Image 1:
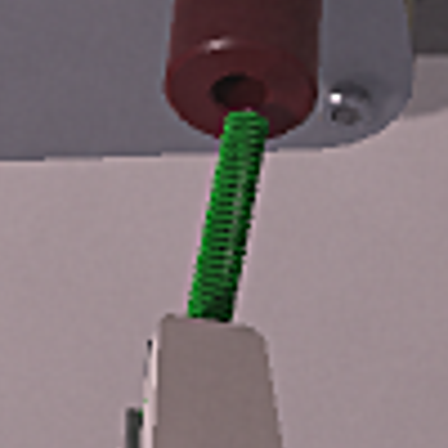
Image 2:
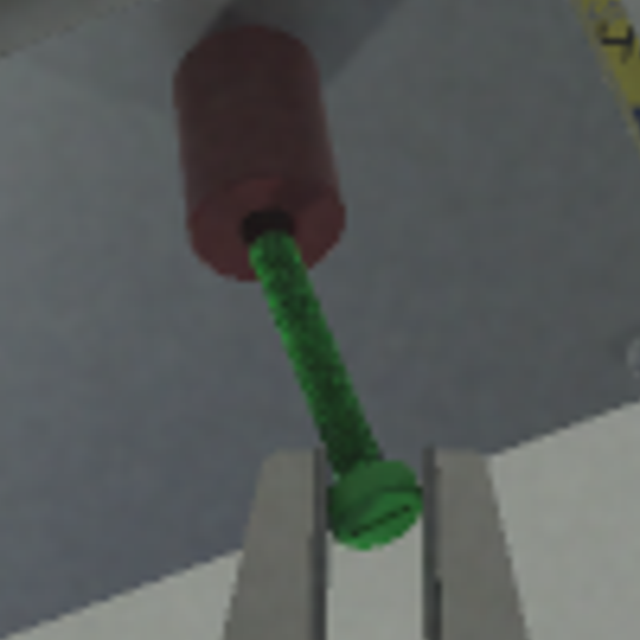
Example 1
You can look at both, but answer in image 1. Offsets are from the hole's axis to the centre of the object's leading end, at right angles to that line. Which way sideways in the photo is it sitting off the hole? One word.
right
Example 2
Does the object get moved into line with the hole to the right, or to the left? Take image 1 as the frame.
left
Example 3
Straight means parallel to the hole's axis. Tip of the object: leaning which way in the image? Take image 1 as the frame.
Right
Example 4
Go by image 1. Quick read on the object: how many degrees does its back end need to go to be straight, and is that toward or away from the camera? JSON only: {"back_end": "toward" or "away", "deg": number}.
{"back_end": "toward", "deg": 10.2}
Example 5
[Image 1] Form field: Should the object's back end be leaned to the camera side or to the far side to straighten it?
The back end should be leaned 10.2° to the camera side.
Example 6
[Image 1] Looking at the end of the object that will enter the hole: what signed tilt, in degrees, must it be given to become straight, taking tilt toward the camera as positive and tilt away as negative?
-10.2°
